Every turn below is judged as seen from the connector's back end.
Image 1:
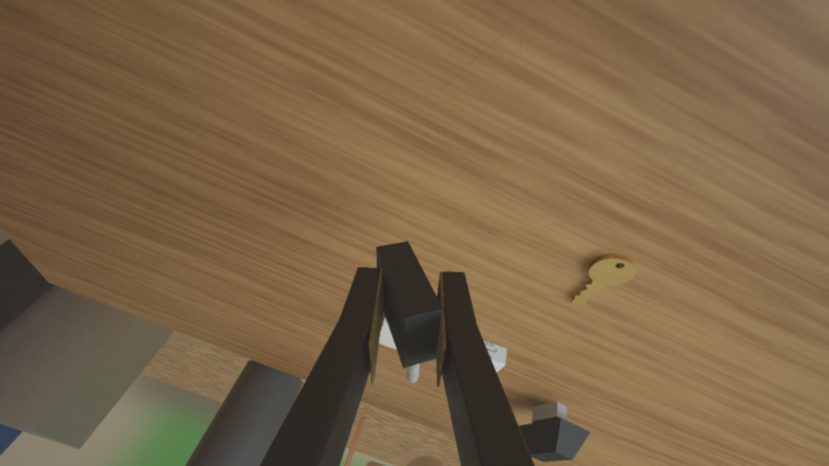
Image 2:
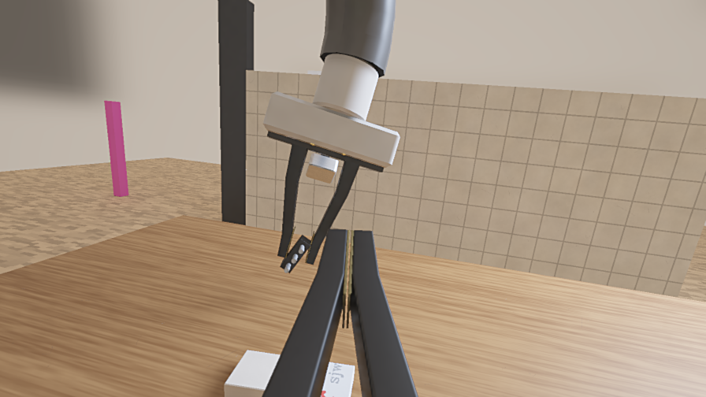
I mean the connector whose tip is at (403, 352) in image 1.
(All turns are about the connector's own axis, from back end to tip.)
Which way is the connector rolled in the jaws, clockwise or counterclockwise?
Counterclockwise
